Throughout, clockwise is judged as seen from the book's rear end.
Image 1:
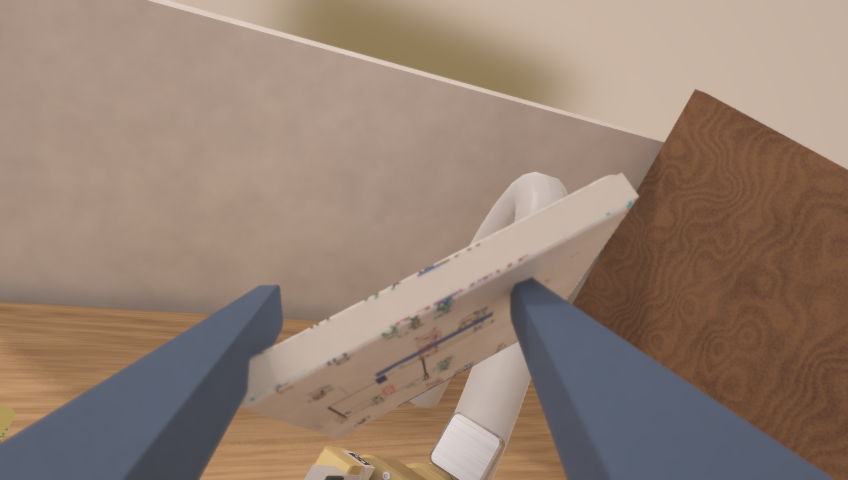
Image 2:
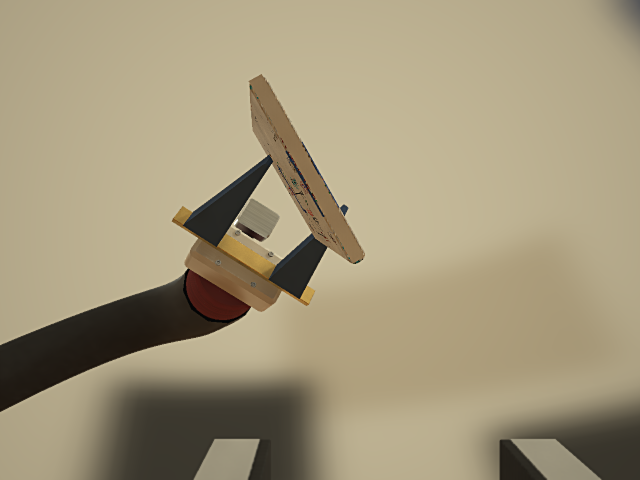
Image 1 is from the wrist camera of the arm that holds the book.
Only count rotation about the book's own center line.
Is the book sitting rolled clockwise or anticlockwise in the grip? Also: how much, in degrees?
25.9° anticlockwise
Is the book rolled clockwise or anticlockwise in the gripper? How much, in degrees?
25.9° anticlockwise
